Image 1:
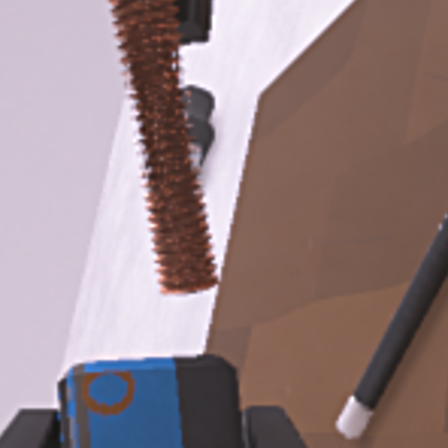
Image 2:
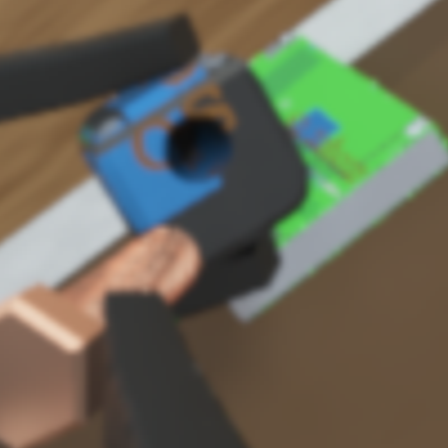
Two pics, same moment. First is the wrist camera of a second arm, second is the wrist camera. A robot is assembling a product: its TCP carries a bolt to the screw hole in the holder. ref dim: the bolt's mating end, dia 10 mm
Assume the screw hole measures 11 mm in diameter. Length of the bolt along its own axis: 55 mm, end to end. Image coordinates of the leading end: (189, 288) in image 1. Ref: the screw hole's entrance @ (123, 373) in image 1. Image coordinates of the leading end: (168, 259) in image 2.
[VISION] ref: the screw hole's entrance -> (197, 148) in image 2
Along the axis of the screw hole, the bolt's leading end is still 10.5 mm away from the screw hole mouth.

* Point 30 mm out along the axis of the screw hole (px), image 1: (109, 204)
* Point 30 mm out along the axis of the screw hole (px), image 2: (239, 162)

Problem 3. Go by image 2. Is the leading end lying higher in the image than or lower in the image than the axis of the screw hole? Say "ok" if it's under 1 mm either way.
Lower

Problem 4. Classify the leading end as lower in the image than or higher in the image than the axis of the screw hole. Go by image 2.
Lower
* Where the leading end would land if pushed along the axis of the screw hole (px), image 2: (157, 249)
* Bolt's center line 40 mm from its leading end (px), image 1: (143, 10)

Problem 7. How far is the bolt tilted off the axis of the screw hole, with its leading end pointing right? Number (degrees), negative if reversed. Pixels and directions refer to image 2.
27
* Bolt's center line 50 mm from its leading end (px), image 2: (32, 365)
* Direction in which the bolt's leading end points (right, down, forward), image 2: [0.36, -0.24, 0.90]
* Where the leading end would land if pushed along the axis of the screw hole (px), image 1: (195, 353)

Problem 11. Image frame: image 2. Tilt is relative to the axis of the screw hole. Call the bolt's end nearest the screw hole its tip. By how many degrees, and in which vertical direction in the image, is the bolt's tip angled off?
6° up

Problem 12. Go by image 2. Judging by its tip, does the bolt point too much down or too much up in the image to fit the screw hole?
up

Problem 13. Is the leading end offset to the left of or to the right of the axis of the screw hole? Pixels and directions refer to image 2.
Left

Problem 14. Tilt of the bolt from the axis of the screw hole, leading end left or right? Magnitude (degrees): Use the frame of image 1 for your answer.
Right, 5 degrees
